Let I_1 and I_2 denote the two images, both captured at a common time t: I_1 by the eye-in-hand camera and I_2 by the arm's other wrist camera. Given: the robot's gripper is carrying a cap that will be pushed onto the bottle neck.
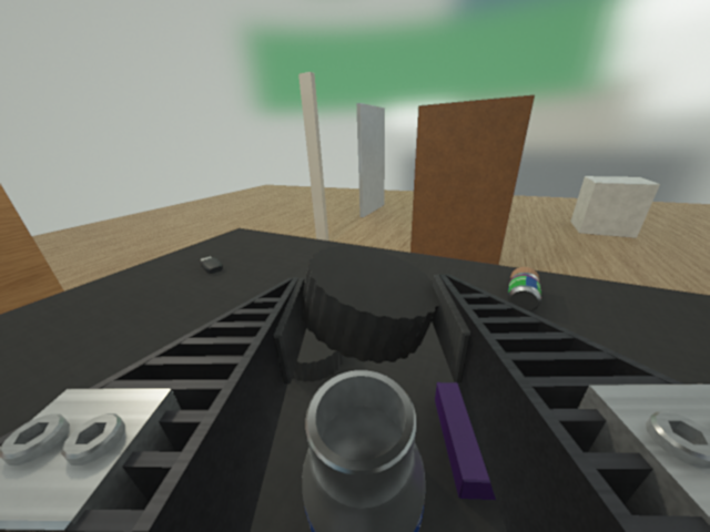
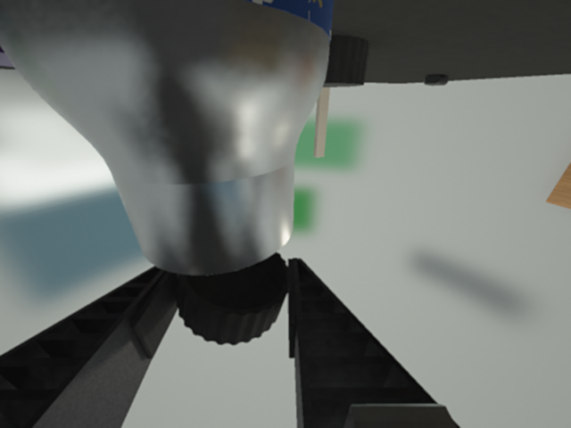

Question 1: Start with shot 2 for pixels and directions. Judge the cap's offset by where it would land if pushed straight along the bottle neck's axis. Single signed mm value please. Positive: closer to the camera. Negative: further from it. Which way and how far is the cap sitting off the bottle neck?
-16.0

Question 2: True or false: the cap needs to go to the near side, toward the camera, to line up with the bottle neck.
True

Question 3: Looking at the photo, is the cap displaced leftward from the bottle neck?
No

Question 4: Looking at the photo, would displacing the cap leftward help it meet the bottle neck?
Yes

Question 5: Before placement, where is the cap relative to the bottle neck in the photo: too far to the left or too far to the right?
It's too far to the right.

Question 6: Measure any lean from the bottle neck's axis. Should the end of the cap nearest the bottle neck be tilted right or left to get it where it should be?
left

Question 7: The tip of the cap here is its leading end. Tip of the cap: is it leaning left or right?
Right.
